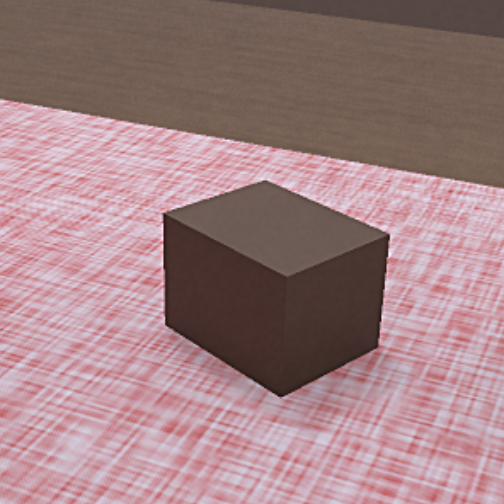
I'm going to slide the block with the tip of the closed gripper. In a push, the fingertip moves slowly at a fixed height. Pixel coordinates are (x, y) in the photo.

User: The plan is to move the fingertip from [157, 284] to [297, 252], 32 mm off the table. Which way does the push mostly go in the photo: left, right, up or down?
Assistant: right

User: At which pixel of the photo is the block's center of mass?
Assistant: [272, 281]

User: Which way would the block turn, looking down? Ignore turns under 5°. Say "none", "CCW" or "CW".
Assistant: none
